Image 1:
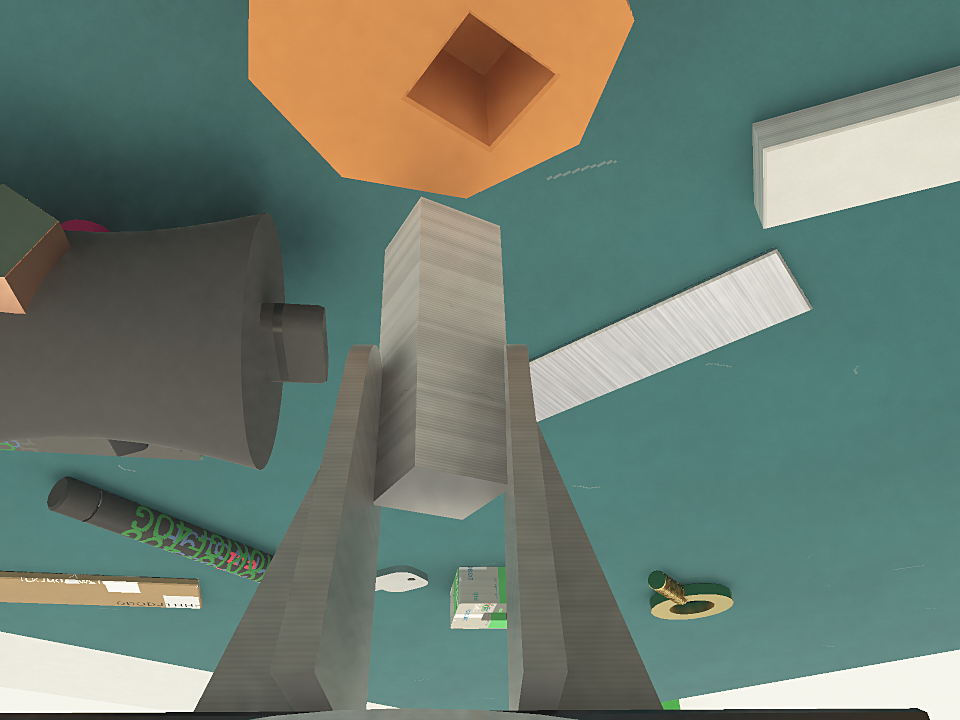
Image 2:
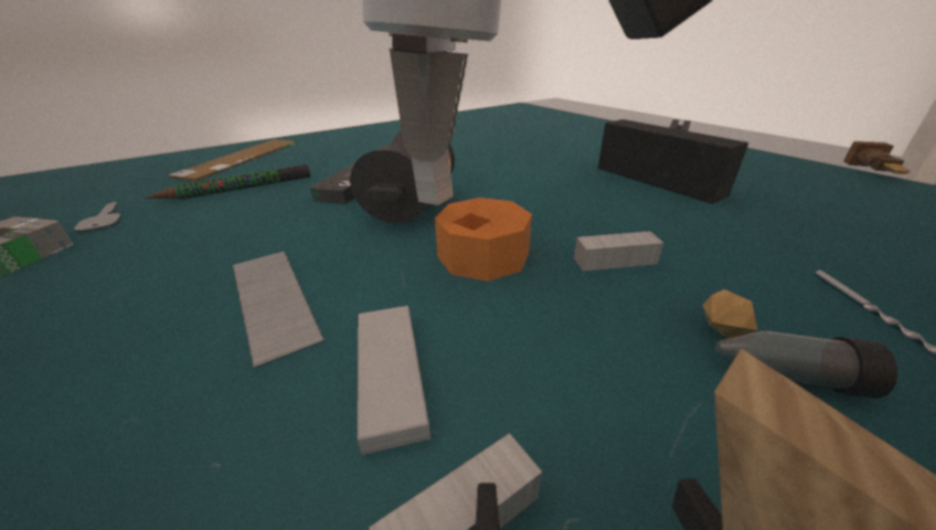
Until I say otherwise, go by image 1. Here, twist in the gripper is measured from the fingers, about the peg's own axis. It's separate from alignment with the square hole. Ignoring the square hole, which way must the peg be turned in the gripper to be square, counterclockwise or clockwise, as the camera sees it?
It must be turned counterclockwise in the gripper.
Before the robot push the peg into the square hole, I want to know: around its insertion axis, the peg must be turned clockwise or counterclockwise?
Clockwise
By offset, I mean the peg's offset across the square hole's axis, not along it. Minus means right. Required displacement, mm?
-7.2 mm
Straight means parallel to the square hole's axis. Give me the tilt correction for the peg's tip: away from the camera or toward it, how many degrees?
Away from the camera, 4°
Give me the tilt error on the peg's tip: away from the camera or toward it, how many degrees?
Toward the camera, 4°
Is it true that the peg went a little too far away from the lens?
Yes
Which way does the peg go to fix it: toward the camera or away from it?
Toward the camera, 21.1 mm.
